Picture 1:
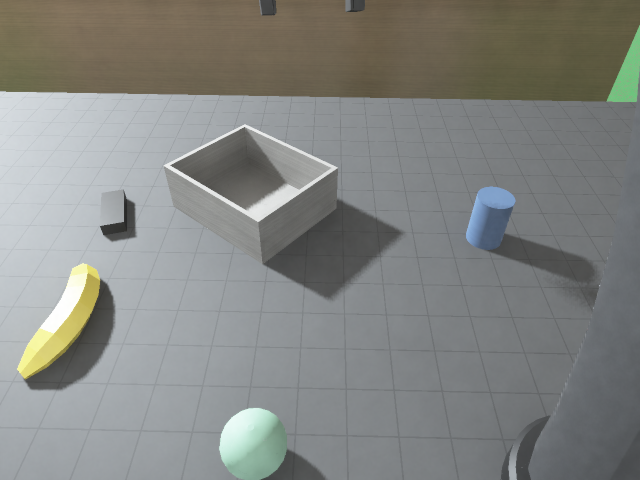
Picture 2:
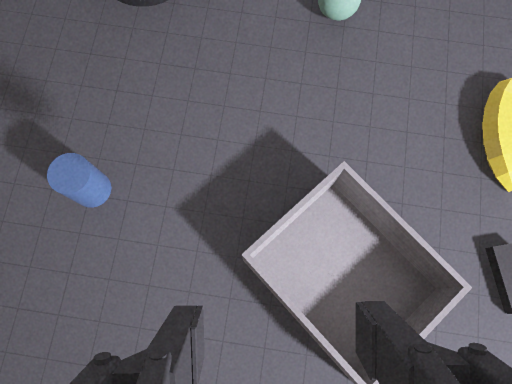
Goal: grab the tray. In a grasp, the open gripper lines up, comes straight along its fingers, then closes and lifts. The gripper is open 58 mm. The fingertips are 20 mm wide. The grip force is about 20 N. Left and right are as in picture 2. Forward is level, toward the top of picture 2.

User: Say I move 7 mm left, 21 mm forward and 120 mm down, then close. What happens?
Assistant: It slips out of the fingers as they lift.

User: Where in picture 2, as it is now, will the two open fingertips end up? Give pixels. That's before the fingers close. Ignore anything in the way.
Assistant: (215, 284) and (301, 282)
